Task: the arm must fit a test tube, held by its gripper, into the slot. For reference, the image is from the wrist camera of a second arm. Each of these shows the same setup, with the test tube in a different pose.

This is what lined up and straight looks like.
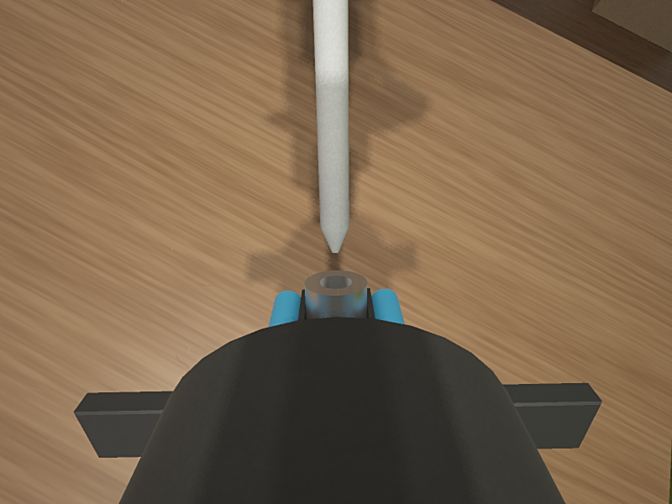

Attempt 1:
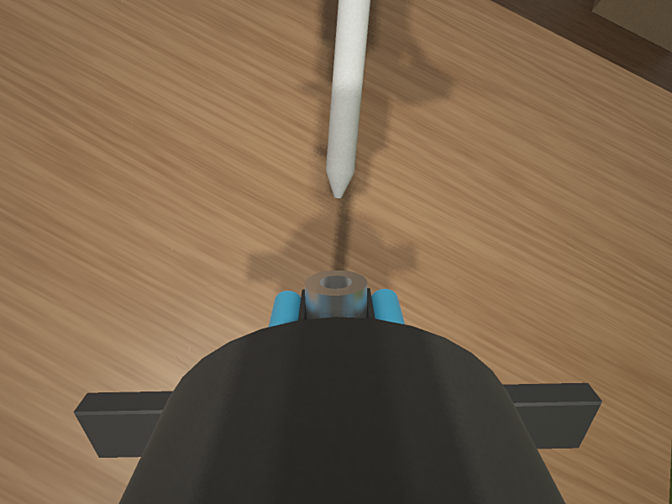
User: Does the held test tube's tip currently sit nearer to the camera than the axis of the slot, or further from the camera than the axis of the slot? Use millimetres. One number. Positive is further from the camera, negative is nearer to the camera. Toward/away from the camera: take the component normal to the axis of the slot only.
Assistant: +5.9
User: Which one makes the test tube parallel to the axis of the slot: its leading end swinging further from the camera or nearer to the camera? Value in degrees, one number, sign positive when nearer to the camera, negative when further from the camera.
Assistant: -5.4
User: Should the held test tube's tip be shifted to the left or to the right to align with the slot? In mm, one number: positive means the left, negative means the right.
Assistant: +1.1
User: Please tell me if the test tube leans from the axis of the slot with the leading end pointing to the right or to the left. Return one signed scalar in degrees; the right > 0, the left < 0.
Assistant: -5.8
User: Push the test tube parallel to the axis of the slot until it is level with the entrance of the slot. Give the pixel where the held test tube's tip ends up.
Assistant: [339, 274]

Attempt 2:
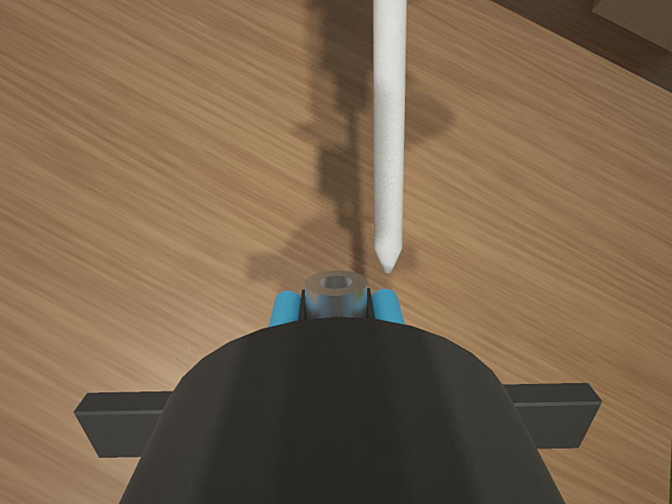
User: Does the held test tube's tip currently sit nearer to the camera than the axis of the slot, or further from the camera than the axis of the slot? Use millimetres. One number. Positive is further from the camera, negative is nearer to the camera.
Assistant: +1.8
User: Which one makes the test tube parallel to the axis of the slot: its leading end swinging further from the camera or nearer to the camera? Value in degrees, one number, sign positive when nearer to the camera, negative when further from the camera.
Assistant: -3.6
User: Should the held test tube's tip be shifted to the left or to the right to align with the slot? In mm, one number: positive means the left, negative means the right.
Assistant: +16.1
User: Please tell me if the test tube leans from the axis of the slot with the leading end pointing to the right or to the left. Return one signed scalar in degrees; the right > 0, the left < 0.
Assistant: +1.0
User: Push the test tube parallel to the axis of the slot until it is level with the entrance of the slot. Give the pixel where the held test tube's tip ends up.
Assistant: [387, 280]

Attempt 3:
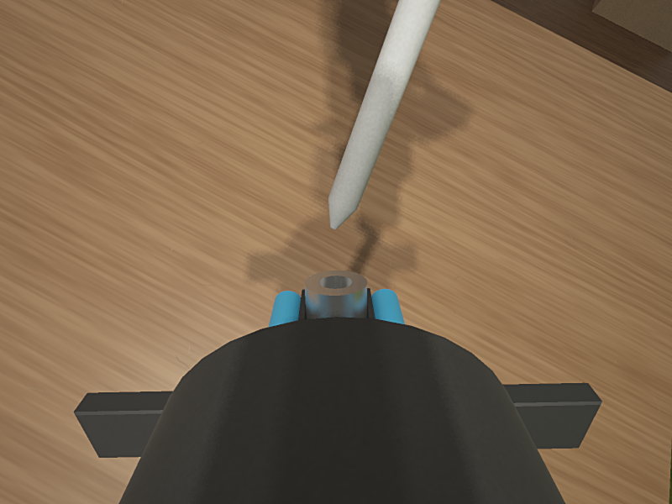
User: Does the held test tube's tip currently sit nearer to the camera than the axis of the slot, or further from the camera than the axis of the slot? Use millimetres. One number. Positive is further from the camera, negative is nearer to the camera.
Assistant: -3.4
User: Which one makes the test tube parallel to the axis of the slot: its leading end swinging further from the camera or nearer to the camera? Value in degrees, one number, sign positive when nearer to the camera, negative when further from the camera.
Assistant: +8.1
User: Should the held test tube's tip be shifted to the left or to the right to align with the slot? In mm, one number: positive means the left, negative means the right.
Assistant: -0.3
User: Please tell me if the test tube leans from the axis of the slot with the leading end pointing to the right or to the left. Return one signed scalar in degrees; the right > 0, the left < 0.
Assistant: -20.4
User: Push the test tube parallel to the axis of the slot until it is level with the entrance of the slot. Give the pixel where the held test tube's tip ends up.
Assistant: [334, 286]

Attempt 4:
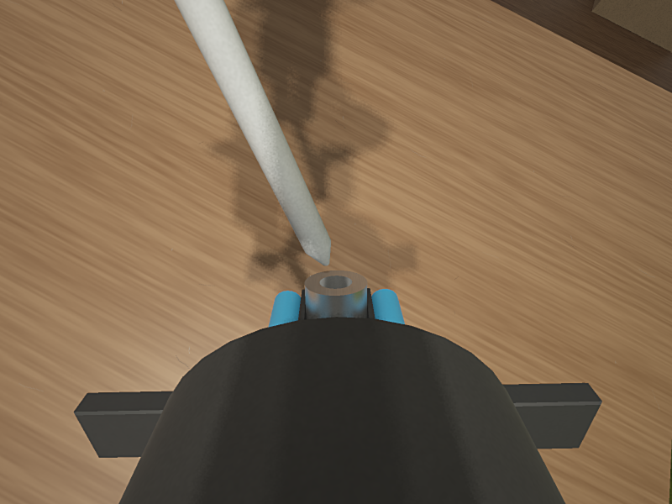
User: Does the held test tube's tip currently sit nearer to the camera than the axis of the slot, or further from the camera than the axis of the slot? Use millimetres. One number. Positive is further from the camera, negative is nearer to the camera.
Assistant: +2.4
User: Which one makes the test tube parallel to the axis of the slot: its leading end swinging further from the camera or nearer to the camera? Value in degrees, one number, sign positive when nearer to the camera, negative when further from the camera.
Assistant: +20.6
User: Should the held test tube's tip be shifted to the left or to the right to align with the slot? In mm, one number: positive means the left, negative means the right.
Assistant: -2.8
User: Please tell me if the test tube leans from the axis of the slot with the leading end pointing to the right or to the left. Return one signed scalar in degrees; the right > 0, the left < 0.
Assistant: +18.4
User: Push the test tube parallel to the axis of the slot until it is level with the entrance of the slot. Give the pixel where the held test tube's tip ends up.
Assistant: [326, 279]

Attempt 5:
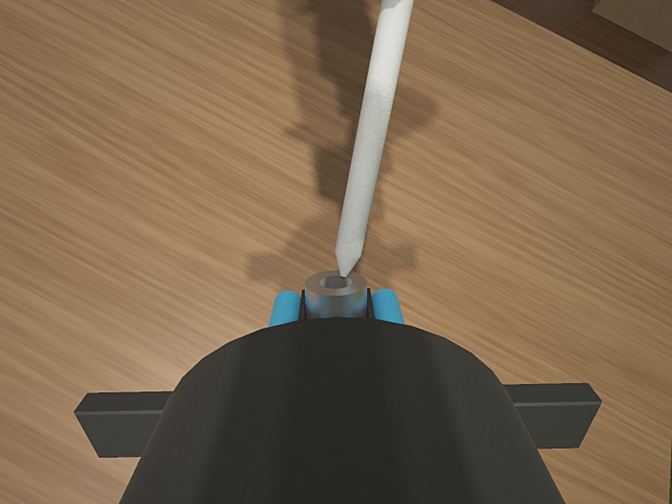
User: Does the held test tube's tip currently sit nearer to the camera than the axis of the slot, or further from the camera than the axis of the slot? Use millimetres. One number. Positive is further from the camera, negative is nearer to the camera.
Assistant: +4.0
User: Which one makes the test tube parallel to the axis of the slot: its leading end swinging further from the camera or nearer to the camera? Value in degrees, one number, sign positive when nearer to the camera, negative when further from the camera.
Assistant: -4.7
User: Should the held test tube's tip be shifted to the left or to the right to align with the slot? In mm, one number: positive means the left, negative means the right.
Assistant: +2.4
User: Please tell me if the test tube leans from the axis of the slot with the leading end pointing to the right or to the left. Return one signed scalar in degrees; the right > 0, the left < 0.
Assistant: -11.3
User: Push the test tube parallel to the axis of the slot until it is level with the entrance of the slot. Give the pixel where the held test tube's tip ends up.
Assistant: [343, 276]

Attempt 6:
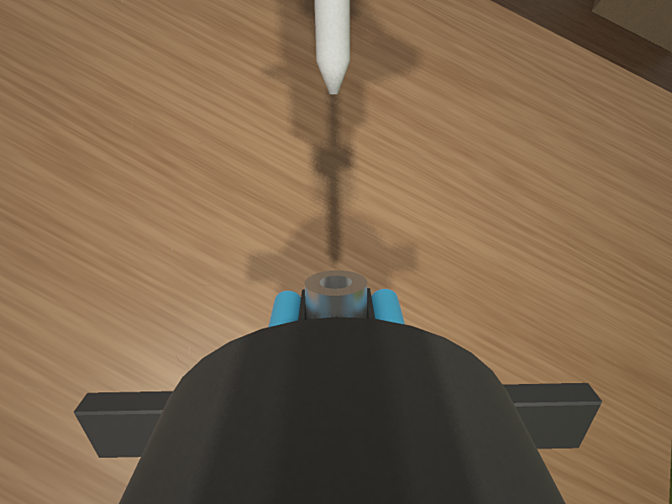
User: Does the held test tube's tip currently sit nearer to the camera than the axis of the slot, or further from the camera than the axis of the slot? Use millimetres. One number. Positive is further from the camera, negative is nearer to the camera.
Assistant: -0.4
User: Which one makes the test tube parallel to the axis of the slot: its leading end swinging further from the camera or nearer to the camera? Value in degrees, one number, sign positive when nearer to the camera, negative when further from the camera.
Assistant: 0.0
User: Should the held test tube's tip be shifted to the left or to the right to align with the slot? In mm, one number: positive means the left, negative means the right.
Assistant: +0.4
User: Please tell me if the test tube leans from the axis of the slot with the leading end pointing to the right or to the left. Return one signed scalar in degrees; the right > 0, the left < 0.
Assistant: -0.1
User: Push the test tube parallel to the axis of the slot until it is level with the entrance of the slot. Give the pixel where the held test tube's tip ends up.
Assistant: [337, 282]

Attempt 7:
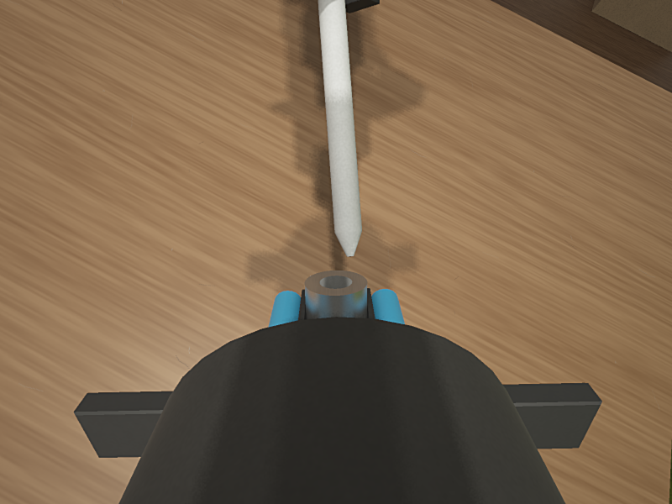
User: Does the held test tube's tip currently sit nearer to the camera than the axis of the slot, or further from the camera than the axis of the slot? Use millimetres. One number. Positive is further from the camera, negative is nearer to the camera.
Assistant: +2.4
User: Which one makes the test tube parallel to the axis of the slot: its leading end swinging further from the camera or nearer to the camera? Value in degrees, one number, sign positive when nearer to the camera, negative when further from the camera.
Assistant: -21.0
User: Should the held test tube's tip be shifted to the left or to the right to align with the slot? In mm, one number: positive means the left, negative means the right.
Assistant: +4.6
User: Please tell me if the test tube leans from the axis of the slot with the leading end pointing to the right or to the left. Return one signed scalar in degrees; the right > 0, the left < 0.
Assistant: +3.5
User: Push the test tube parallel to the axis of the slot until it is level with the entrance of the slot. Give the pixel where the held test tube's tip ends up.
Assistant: [350, 278]
